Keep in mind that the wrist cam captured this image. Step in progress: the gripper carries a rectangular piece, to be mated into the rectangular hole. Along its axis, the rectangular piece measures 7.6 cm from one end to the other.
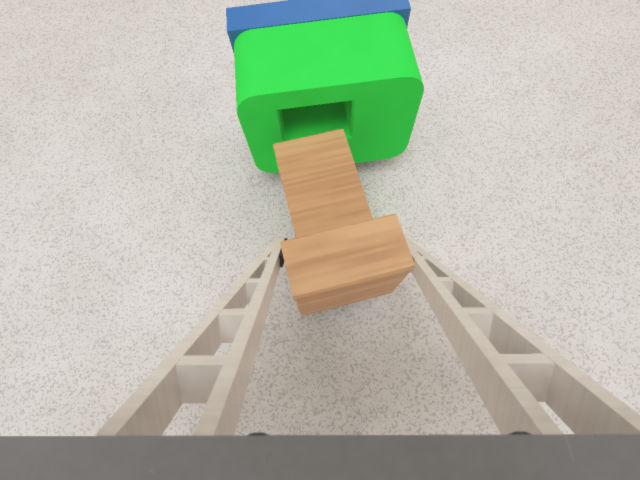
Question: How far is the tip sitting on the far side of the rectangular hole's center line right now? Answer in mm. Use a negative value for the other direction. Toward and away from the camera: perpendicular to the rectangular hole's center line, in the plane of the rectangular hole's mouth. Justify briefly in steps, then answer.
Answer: Tip at (308, 149), rectangular hole at (316, 124)
Gap along the axis ≈ 8.8 mm
Pushed straight in, it lands at (306, 135)
Its miss has a component of 8.9 px to the far side
Scale that way ≈ 1.32 px/mm
Offset = 8.9 / 1.32 = 6.7 mm
Final answer: 6.7

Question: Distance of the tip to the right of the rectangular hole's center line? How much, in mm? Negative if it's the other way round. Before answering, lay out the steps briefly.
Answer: Tip at (308, 149), rectangular hole at (316, 124)
Gap along the axis ≈ 8.8 mm
Pushed straight in, it lands at (306, 135)
Its miss has a component of 11.4 px left
Scale that way ≈ 2.01 px/mm
Offset = 11.4 / 2.01 = 5.7 mm
Final answer: -5.7

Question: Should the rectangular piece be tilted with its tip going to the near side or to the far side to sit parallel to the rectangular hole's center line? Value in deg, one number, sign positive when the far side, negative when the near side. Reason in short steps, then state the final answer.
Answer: If it were straight, the rectangular piece would be seen about 54° from end-on
It's seen about 57° from end-on
Its back end leans 57 - 54 = 3° to the far side, so its tip points to the near side
Final answer: 3

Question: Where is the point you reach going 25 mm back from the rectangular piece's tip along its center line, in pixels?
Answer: (321, 193)

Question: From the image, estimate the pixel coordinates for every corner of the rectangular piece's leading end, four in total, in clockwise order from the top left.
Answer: (275, 143), (339, 128), (338, 155), (280, 168)

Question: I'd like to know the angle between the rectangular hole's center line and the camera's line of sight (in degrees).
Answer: 51

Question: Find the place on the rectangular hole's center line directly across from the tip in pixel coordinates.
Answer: (319, 139)
